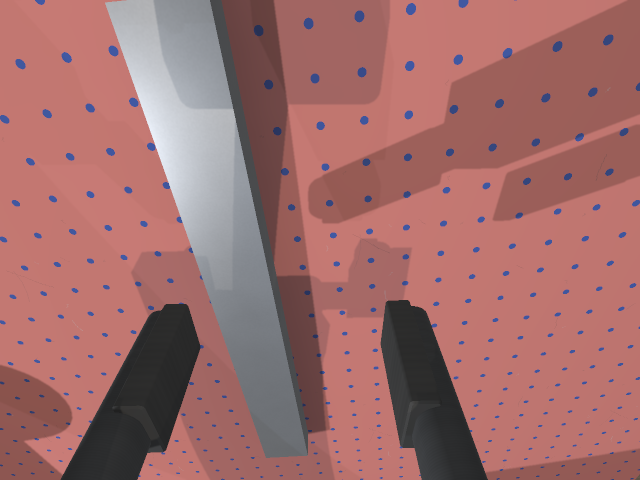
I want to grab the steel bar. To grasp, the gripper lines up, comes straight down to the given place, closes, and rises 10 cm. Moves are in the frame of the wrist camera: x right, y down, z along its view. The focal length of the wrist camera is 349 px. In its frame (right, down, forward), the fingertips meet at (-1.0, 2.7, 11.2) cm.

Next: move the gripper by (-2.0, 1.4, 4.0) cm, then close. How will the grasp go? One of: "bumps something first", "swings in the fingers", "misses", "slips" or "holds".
misses

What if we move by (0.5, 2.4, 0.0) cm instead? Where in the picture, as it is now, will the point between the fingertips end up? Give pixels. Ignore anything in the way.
(305, 401)

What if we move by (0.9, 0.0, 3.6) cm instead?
(318, 304)

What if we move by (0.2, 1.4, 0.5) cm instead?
(297, 363)

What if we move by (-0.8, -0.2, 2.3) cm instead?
(272, 304)

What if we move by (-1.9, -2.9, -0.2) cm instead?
(228, 234)

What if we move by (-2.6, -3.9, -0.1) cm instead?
(205, 202)
